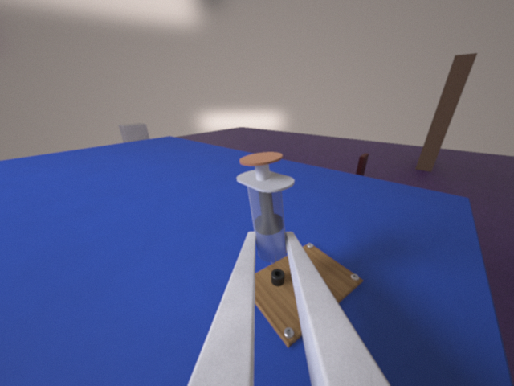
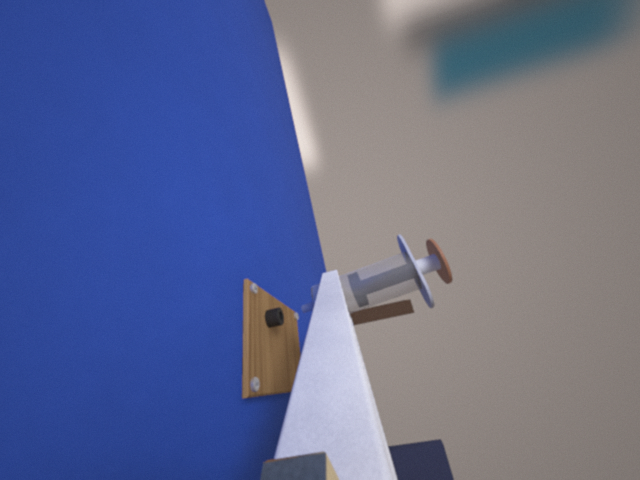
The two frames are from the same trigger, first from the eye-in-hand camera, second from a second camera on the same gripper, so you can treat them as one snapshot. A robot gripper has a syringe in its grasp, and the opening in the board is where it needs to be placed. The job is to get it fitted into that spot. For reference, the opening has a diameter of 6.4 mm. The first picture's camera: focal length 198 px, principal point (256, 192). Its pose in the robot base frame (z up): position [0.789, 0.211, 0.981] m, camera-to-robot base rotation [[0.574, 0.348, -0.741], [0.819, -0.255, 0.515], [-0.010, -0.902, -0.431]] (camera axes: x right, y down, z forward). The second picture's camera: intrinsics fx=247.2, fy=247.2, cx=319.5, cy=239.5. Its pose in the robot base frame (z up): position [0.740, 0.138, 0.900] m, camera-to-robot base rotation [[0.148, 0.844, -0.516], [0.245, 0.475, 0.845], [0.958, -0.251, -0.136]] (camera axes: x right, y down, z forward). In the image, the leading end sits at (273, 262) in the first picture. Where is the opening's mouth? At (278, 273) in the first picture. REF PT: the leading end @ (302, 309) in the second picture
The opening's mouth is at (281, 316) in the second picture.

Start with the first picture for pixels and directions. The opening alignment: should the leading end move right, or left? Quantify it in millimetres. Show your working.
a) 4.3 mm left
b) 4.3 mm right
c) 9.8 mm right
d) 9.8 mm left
Leading end at (273, 262), opening at (278, 273)
Gap along the axis ≈ 17.8 mm
Pushed straight in, it lands at (273, 277)
Its miss has a component of 4.8 px left
Scale that way ≈ 1.12 px/mm
Offset = 4.8 / 1.12 = 4.3 mm
=> b
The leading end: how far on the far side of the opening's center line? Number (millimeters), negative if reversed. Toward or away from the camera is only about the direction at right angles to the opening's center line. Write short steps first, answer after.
The first picture: leading end at (273, 262), opening at (278, 273)
The second picture: leading end at (302, 309), opening at (281, 316)
Let g be the gap along the axis, d the offset away from the first picture's camera, and s the offset to the right in the first picture
s ≈ -4.3 mm
In the first picture it looks 8.5 mm out along the axis: 0.68 g + 0.74 d + 0.01 s = 8.5
In the second picture it looks 14.5 mm out along the axis: 0.94 g + 0.29 d + 0.18 s = 14.5
Solving: g = 17.7 mm, d = -4.7 mm
=> -4.7
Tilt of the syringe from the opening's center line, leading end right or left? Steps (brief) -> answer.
Leading end at (273, 262)
50 mm back along its center line: (267, 210)
If it were straight, that would be at (275, 211)
The difference has a component of 8.1 px left
At about 1.35 px/mm, that's 8.1 / 1.35 = 6.0 mm
Its rear end leans asin(6.0 / 50) = 7° that way, so its leading end points right
=> Right
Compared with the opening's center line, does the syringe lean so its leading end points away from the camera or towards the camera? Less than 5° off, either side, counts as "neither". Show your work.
If it were straight, the syringe would be seen about 45° from end-on
It's seen about 47° from end-on
Its rear end leans 47 - 45 = 2° away from the camera, so its leading end points towards the camera
=> neither
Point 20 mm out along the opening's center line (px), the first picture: (278, 256)
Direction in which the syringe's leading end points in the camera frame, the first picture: [0.13, 0.91, 0.39]
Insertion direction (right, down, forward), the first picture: [0.01, 0.90, 0.43]
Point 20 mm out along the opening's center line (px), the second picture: (308, 309)
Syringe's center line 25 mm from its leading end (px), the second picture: (338, 296)
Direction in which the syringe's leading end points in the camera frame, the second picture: [-0.92, 0.37, 0.15]
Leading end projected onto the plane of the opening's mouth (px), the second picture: (277, 315)
